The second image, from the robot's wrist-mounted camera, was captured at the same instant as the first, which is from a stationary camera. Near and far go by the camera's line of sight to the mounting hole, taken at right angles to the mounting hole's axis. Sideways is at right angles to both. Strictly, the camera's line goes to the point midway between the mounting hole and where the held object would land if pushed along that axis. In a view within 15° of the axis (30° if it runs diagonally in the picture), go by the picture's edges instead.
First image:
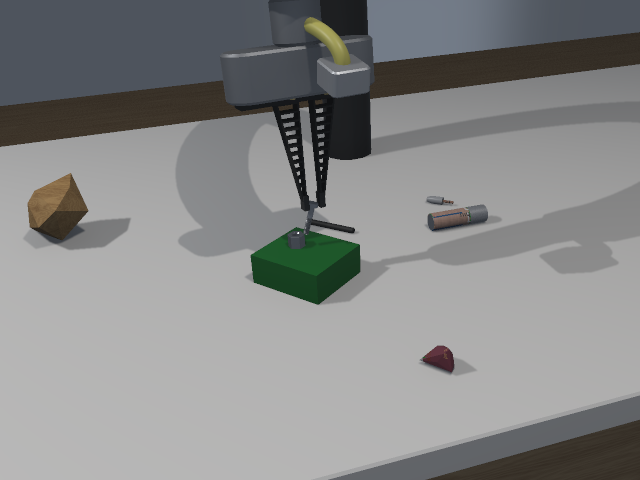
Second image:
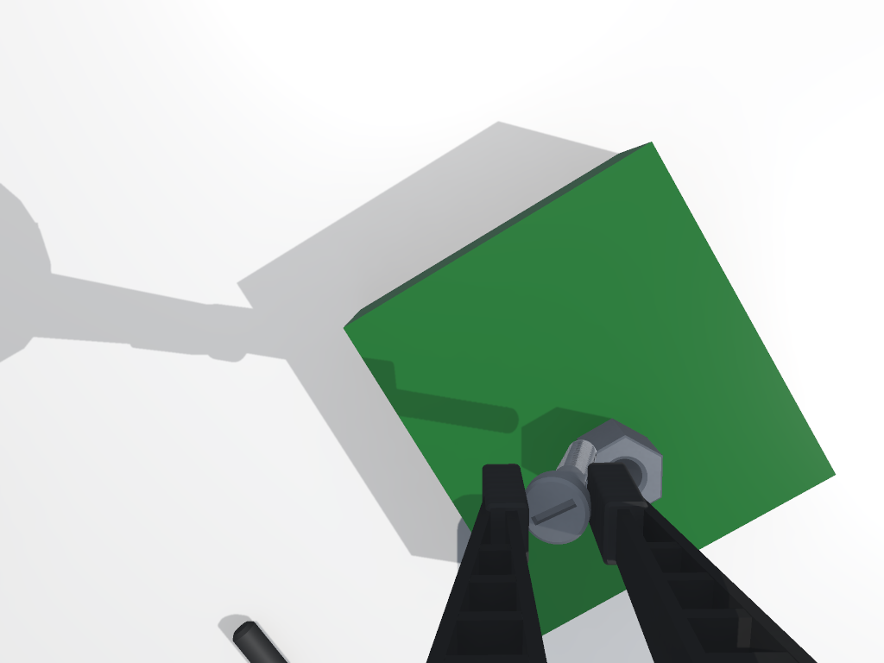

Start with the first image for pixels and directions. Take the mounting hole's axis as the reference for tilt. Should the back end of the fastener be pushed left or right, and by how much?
Left, 16°
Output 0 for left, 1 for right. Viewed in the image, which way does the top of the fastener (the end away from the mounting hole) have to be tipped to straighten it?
0
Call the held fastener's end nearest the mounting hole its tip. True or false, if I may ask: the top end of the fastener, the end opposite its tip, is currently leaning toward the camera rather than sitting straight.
False
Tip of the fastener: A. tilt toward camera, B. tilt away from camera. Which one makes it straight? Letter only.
B
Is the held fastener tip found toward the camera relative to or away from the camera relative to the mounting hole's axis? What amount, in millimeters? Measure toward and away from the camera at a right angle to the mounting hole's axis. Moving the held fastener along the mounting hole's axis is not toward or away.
toward, 2.2 mm
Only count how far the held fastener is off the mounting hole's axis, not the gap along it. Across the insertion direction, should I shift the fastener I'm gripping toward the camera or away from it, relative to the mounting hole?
I should shift it away from the camera.
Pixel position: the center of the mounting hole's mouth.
[296, 234]
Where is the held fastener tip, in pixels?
[305, 233]
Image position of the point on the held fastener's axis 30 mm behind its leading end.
[312, 206]
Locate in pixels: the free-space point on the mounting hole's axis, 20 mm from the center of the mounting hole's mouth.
[294, 216]
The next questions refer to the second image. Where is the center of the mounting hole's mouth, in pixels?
[624, 477]
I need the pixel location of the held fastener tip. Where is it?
[582, 453]
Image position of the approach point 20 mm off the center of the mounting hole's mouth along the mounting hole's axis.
[649, 514]
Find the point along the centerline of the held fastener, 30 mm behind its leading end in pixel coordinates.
[558, 502]
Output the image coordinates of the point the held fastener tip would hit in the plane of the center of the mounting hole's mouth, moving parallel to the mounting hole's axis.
[581, 451]
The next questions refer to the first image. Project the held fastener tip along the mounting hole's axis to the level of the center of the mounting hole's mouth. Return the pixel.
[305, 234]
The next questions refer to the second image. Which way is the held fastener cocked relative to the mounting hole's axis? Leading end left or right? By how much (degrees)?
right, 14 degrees
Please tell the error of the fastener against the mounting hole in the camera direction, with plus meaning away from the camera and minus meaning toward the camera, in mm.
-9.4 mm
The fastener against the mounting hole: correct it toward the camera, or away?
away
